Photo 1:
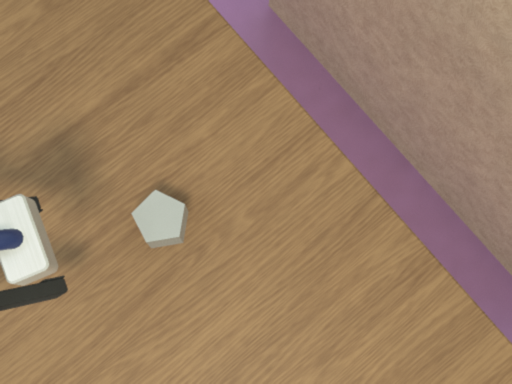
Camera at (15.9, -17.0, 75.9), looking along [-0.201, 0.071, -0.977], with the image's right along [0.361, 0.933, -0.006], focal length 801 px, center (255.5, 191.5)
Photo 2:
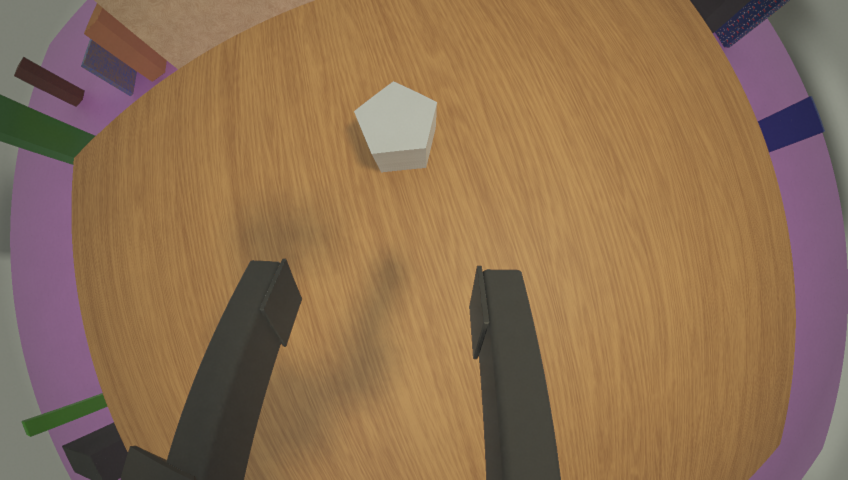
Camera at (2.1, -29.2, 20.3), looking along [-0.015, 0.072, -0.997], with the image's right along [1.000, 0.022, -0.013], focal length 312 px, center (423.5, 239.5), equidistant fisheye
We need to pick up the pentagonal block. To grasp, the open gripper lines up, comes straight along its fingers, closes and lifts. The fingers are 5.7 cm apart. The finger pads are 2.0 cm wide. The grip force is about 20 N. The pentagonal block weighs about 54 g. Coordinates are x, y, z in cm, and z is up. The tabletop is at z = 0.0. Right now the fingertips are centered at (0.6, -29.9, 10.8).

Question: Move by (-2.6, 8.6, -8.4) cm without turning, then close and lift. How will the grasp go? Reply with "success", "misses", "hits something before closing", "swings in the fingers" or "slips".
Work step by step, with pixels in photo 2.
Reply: Open fingertips: (323, 135) and (411, 133)
Their height above the table: 2.3 cm
Way in: a finger hits the pentagonal block at (409, 149).
Answer: hits something before closing
